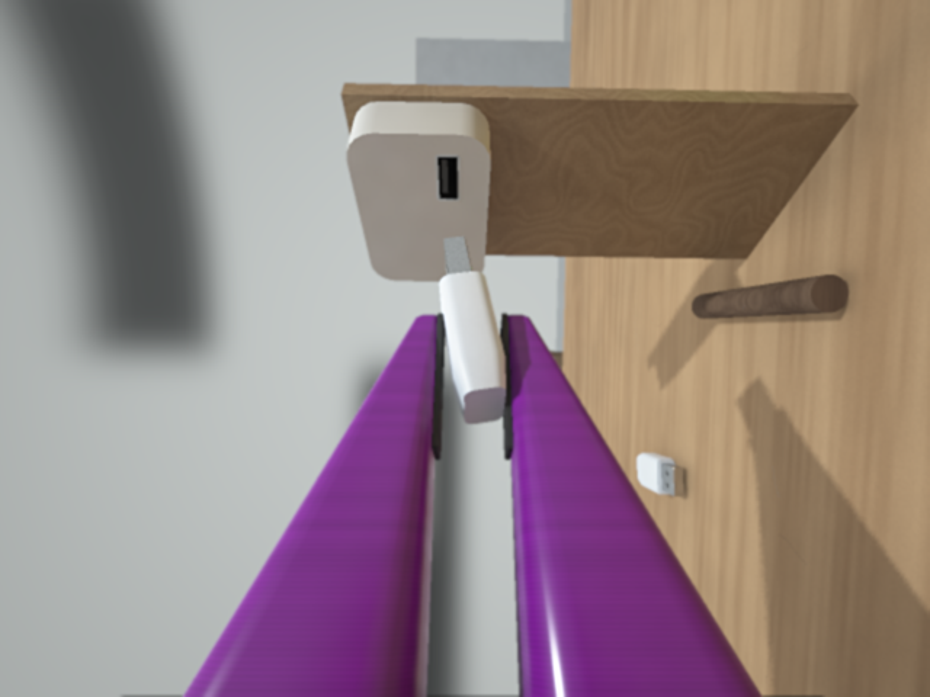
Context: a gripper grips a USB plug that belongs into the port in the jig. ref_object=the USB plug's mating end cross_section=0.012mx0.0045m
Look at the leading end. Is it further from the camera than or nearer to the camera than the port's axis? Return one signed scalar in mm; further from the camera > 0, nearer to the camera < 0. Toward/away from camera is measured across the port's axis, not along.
0.9
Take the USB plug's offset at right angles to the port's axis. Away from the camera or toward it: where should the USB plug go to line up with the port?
Toward it
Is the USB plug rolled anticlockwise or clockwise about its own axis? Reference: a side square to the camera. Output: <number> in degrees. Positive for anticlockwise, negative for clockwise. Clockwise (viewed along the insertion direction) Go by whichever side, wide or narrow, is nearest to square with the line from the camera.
-6
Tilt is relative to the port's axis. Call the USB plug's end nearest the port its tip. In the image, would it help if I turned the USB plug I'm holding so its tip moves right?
Yes
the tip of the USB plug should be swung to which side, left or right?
right
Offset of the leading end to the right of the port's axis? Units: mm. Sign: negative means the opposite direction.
2.3
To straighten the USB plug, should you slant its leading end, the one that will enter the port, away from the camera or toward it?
toward
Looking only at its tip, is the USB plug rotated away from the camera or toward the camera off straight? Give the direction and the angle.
Away from the camera, 3°
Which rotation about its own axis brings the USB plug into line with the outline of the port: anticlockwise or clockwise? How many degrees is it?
1° clockwise
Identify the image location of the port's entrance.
(448, 178)
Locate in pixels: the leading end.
(455, 257)
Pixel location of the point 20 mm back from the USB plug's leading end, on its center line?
(469, 329)
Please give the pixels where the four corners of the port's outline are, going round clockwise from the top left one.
(437, 156), (458, 156), (458, 199), (439, 199)
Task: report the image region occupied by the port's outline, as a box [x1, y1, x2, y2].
[437, 156, 458, 199]
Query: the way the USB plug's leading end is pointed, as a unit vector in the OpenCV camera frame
[-0.16, -0.80, 0.58]
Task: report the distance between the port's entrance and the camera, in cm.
12.2 cm
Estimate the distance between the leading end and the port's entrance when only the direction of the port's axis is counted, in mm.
25.7
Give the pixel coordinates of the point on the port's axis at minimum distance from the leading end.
(444, 254)
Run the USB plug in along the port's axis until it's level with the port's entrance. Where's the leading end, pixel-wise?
(457, 182)
